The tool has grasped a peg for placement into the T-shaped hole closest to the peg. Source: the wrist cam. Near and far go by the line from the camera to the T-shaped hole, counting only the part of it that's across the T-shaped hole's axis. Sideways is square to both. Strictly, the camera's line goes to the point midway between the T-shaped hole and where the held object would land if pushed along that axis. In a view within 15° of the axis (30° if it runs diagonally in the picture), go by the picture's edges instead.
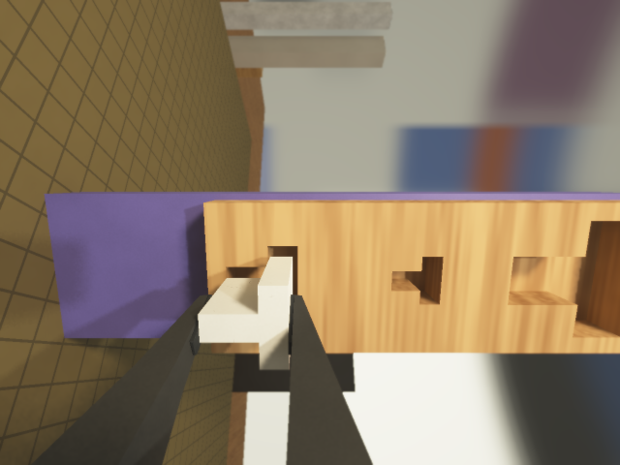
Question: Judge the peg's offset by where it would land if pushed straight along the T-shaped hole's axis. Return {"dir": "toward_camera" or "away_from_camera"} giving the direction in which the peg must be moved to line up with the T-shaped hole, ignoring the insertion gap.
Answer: {"dir": "toward_camera"}
